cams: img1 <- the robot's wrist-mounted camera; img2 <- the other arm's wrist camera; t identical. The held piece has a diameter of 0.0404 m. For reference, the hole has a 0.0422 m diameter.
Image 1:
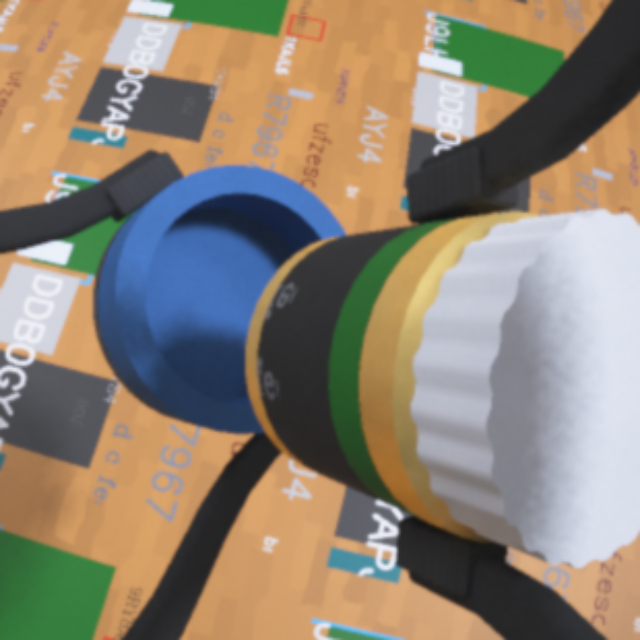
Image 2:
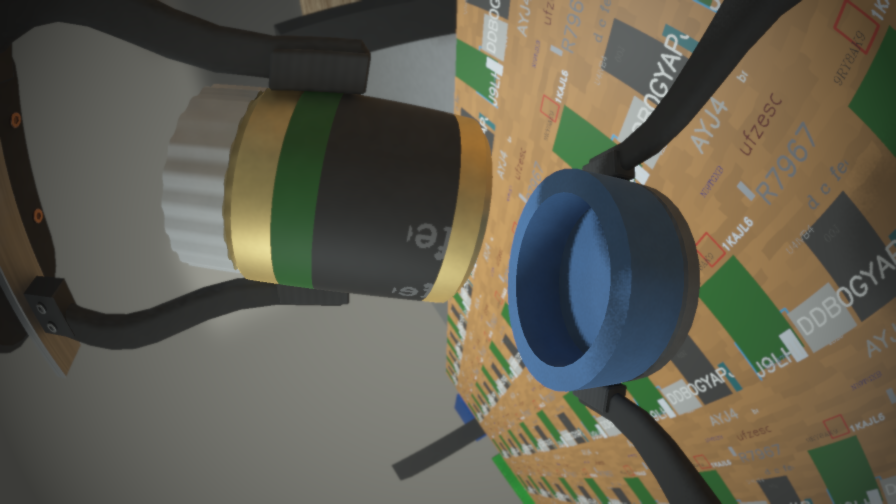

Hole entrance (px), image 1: [248, 297]
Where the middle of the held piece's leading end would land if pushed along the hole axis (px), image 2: [555, 222]
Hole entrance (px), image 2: [553, 279]
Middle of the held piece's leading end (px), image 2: [458, 211]
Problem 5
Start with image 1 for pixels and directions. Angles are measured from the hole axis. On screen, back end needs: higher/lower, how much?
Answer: Higher, 4°
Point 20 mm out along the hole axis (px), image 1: [294, 289]
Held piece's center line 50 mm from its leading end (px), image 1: [573, 386]
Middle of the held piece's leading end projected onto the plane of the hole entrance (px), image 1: [285, 356]
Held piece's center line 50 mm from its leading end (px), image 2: [230, 177]
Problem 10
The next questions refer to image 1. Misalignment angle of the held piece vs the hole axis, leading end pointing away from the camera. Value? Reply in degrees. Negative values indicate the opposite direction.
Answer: 0
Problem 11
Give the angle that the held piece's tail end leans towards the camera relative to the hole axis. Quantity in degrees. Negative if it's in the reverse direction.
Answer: 0
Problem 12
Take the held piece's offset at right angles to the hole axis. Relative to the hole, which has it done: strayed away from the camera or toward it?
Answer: away
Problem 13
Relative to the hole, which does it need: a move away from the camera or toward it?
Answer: toward
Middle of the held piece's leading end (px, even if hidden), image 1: [348, 355]
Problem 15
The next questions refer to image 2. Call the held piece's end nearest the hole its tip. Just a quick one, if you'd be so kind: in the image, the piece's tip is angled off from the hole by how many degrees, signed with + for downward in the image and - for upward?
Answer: +4°
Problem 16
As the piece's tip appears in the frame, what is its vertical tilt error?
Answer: Tip tilted down
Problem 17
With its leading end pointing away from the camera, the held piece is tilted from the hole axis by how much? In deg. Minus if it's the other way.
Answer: +2
